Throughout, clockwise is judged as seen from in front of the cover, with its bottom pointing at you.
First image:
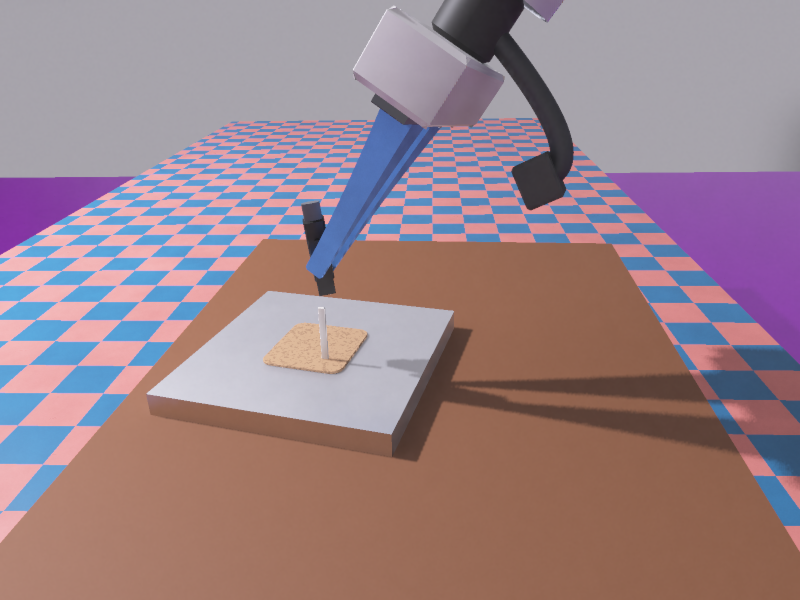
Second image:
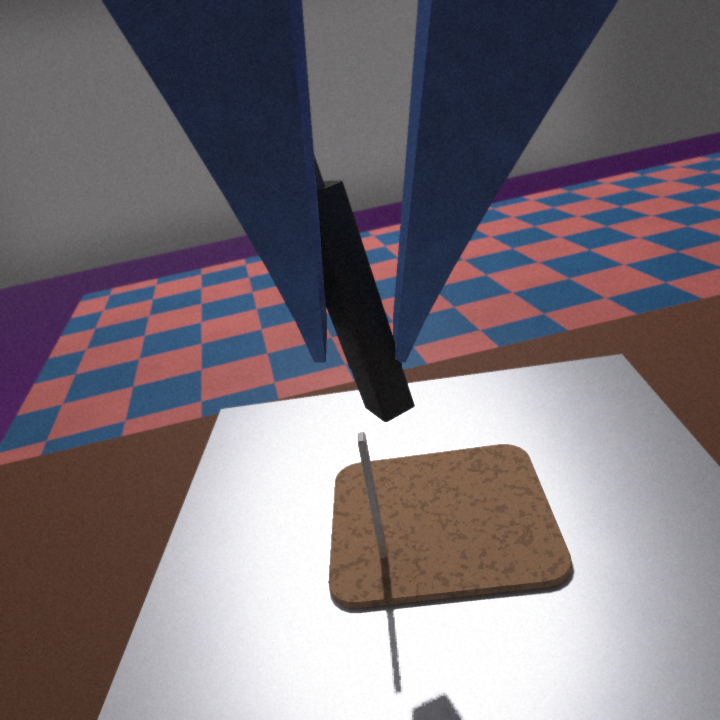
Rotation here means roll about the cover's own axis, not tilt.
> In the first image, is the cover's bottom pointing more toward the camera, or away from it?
Away
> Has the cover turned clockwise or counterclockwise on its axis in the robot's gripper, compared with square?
Clockwise
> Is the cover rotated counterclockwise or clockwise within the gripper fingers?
Clockwise
